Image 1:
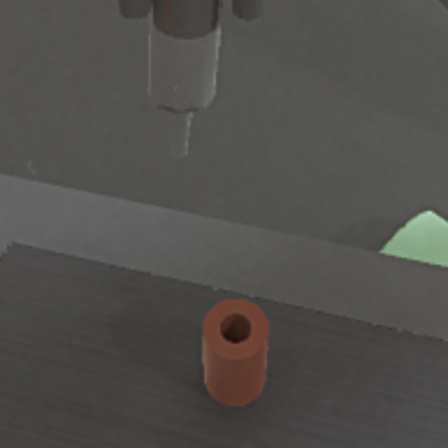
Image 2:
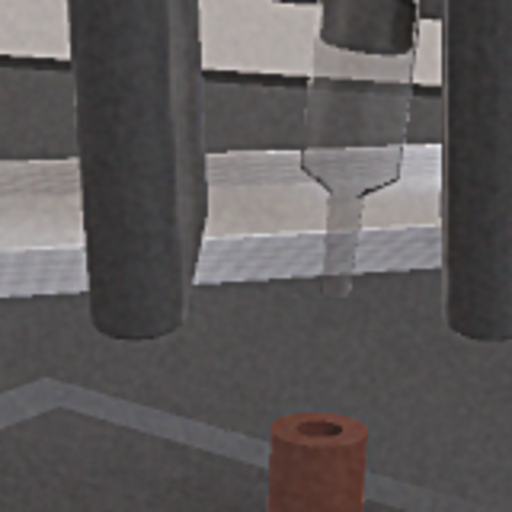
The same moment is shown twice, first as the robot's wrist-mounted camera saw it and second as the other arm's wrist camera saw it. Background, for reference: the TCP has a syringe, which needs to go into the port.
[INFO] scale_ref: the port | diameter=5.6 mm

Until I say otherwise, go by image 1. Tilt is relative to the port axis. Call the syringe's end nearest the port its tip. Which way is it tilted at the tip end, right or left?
left

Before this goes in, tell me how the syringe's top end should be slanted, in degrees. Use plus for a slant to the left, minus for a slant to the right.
+4°

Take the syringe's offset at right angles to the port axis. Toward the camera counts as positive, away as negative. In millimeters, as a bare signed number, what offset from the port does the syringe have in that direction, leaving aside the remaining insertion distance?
-38
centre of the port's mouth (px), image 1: (235, 328)
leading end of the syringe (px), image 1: (177, 152)
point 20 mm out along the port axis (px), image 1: (237, 254)
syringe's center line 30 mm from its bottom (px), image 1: (184, 38)
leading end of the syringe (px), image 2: (334, 293)
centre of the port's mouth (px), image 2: (319, 429)
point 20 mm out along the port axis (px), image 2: (326, 266)
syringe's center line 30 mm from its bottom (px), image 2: (361, 75)
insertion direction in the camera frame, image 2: [-0.07, 0.95, 0.32]
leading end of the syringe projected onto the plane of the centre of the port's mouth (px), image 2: (333, 326)
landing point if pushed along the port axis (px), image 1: (178, 168)

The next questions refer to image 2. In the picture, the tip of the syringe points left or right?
left

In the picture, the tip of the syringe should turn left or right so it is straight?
right

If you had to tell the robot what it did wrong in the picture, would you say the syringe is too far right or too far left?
I'd say it's too far right.

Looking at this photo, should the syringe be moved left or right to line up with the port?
It should be moved left.
